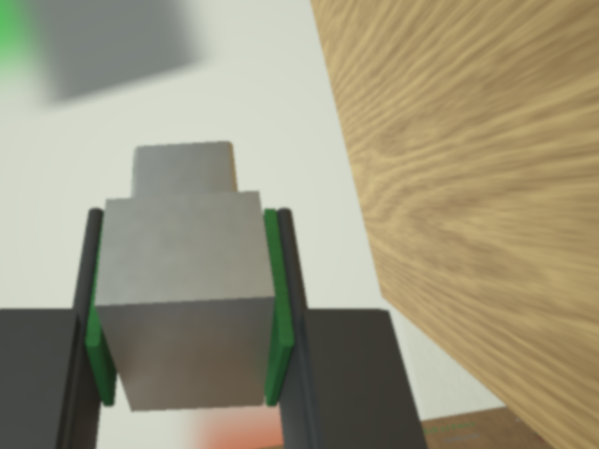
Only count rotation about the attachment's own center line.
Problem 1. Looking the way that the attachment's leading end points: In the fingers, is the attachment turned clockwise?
no
